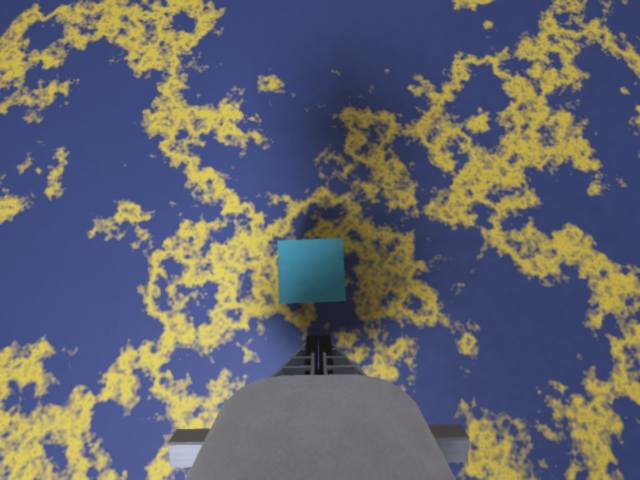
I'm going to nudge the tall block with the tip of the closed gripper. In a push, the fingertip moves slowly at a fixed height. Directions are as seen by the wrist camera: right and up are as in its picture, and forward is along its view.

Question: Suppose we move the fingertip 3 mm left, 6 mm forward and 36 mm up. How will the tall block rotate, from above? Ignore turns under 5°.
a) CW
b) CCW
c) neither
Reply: c

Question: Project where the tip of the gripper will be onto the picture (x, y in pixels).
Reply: (313, 283)

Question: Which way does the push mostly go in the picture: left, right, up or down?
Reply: up

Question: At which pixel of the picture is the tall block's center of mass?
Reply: (312, 272)
